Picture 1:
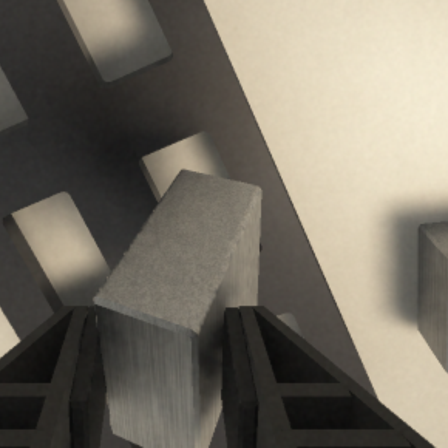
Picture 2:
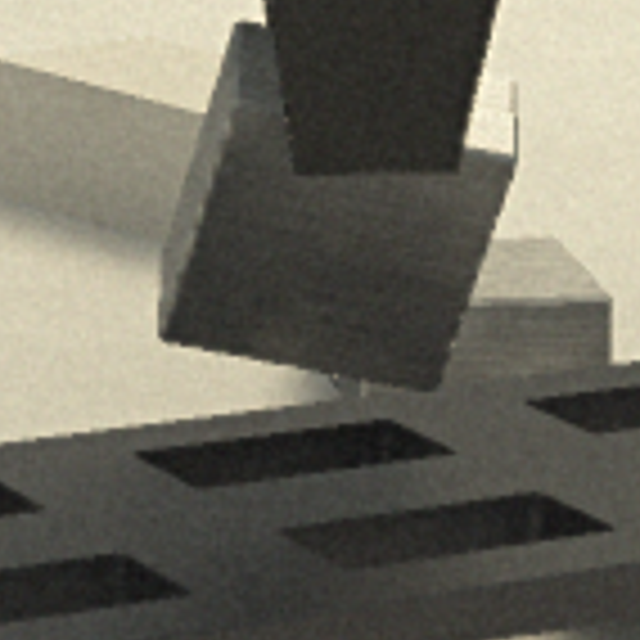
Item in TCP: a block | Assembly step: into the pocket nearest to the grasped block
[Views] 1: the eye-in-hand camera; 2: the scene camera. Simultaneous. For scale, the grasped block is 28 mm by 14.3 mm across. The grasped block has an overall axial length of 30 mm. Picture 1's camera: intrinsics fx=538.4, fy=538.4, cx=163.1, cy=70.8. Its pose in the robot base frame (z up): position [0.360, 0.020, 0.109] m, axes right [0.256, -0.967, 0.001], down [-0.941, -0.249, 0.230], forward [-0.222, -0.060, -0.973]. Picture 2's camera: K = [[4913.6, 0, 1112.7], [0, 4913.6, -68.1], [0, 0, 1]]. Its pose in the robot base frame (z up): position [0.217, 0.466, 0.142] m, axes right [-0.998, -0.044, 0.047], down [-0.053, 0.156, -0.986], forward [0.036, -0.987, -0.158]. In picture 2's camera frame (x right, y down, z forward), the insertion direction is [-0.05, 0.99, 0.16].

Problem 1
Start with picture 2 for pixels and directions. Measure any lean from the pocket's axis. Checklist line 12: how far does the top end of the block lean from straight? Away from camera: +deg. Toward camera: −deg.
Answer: -24°
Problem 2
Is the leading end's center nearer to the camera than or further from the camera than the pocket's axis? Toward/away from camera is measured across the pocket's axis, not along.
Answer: further
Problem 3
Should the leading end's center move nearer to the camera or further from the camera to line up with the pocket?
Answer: nearer
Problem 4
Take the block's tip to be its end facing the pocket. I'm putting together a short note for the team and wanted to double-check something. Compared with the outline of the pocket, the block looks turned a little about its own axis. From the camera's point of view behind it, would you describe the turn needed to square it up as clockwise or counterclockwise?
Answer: Counterclockwise
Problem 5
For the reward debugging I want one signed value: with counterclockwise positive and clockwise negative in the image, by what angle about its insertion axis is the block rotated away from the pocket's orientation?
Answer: -25°
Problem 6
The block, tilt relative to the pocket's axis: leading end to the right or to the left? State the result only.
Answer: left
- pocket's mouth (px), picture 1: [201, 206]
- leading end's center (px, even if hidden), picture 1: [220, 239]
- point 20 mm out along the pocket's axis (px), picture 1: [210, 264]
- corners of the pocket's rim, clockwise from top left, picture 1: [136, 159], [207, 129], [264, 251], [196, 278]
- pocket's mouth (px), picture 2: [295, 453]
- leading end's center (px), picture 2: [297, 327]
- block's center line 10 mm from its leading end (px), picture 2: [323, 248]
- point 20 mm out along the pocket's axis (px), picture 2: [299, 255]
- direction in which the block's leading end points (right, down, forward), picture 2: [-0.34, 0.81, 0.49]
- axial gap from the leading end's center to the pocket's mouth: 0.0121 m
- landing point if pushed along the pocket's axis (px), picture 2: [295, 446]
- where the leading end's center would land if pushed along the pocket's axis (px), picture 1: [214, 206]
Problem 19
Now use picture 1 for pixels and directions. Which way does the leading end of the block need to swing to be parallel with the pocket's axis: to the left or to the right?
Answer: left
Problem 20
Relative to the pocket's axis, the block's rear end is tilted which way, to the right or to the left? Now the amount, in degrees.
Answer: left, 26 degrees
